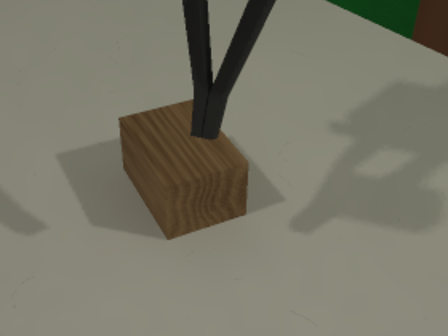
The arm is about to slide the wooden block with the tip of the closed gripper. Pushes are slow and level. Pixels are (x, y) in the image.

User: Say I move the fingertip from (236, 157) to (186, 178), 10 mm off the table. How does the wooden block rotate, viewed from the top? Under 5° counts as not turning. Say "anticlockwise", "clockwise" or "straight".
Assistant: straight
